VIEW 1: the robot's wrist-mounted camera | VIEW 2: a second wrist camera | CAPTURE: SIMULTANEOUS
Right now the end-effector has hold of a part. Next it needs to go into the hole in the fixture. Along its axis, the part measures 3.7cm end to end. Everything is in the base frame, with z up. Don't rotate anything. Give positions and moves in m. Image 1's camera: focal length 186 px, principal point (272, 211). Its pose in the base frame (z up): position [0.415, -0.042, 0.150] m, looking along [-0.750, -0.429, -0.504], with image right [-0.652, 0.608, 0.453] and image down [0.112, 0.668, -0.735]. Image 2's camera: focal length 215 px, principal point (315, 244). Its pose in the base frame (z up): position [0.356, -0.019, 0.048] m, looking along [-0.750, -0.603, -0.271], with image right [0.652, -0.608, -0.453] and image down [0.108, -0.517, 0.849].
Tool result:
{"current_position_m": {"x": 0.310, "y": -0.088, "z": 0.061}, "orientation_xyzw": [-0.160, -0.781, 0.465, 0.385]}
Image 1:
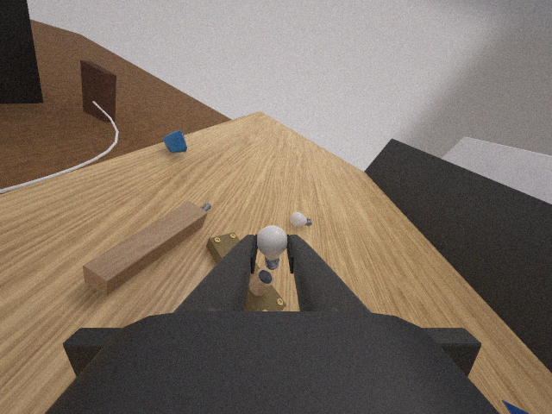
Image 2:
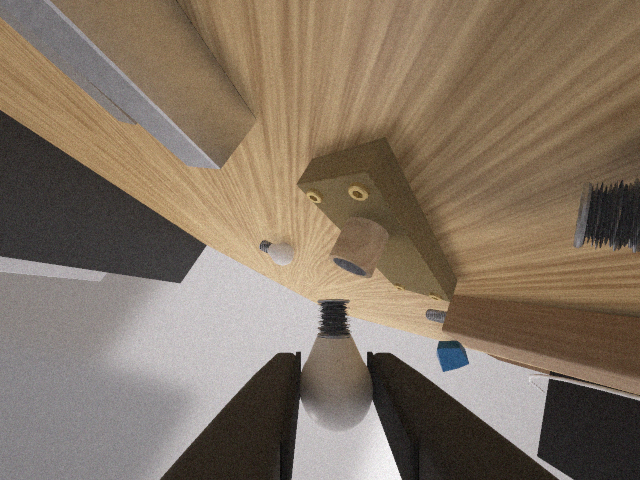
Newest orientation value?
[-0.160, -0.781, 0.465, 0.385]
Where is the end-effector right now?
{"x": 0.310, "y": -0.088, "z": 0.061}
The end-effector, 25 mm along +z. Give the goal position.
{"x": 0.310, "y": -0.088, "z": 0.086}
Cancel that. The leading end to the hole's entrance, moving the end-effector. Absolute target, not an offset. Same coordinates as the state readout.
{"x": 0.313, "y": -0.085, "z": 0.049}
